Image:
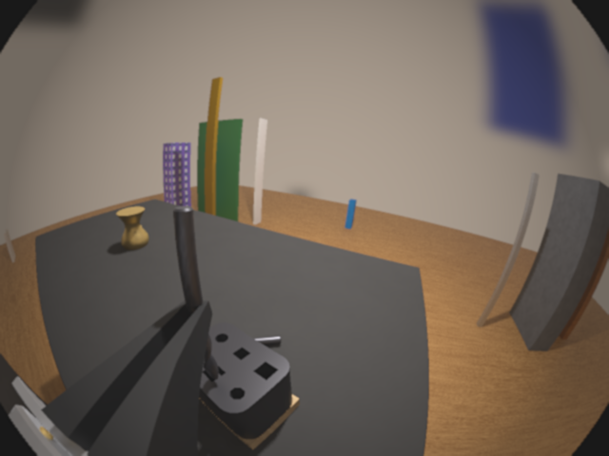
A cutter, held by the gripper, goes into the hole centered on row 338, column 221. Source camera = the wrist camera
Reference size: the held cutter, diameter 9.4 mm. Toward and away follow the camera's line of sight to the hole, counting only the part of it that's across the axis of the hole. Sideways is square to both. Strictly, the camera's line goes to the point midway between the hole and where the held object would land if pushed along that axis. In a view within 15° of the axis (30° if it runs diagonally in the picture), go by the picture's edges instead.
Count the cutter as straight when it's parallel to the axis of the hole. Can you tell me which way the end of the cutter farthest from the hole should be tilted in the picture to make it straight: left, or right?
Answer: Left
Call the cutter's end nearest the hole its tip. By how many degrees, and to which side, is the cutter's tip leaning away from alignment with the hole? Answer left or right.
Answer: 4 degrees, left
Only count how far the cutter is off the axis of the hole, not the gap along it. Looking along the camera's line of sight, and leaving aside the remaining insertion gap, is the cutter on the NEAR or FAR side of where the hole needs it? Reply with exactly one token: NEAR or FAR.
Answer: NEAR
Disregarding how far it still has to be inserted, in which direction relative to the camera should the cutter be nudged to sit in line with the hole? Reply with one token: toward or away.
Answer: away
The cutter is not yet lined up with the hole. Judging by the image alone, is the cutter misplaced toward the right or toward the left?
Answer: Toward the left
